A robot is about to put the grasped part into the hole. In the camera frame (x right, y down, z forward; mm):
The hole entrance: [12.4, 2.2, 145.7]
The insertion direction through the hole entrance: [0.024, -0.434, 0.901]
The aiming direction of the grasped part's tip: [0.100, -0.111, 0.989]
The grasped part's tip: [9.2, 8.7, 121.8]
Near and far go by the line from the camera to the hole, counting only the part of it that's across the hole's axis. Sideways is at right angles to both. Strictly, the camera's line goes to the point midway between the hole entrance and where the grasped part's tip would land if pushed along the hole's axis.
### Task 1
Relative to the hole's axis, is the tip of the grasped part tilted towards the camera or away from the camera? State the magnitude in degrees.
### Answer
20° away

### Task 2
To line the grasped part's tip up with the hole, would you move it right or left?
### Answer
right

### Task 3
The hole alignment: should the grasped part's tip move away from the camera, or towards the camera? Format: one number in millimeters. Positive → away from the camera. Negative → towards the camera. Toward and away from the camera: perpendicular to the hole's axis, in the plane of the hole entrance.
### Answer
+5

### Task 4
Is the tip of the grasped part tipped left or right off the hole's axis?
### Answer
right
